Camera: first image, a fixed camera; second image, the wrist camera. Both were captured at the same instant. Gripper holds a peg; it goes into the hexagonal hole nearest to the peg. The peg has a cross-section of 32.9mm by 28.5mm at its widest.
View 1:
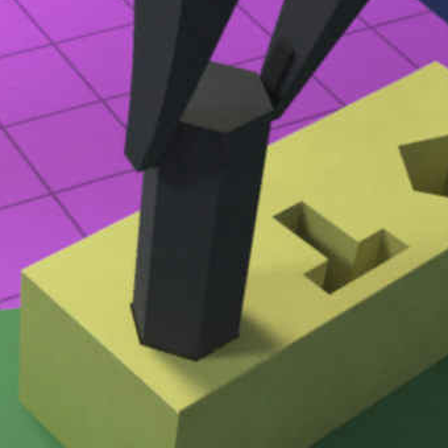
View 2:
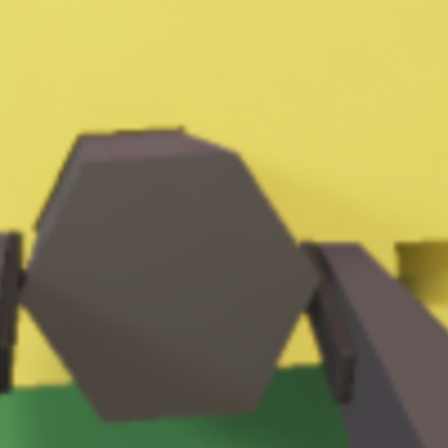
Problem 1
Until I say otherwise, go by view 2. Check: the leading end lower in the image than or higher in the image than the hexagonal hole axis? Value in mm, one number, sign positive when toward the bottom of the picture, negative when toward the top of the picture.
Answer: 0

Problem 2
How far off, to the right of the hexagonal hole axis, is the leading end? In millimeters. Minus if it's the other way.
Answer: 0

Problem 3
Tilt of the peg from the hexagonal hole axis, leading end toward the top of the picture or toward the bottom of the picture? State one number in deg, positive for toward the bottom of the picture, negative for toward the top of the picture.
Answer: 0.1
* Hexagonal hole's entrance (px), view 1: [184, 320]
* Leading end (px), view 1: [184, 319]
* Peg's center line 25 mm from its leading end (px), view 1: [192, 256]
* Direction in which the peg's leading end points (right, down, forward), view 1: [-0.04, 0.73, 0.68]
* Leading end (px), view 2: [137, 221]
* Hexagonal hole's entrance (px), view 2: [136, 221]
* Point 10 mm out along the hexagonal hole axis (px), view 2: [139, 226]
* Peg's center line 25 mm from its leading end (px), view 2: [145, 236]
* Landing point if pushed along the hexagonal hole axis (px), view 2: [137, 221]
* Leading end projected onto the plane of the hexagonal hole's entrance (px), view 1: [184, 320]
